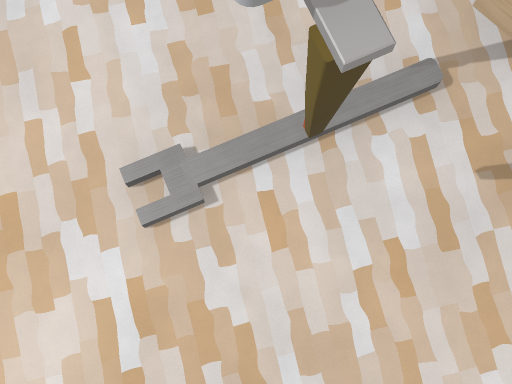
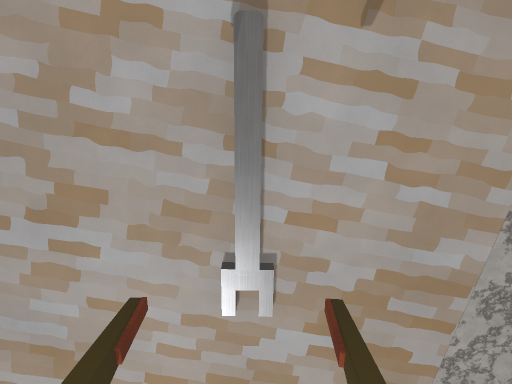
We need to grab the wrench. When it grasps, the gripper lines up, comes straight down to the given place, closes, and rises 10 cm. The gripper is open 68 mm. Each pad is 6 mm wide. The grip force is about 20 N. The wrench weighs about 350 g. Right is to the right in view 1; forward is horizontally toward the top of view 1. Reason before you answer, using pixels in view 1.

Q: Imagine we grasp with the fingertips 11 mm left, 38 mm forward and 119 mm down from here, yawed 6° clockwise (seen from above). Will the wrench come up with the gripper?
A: Open fingertips: (237, 37) and (270, 130)
Their height above the table: 8 mm
Way in: a finger hits the wrench at (267, 131).
Answer: No
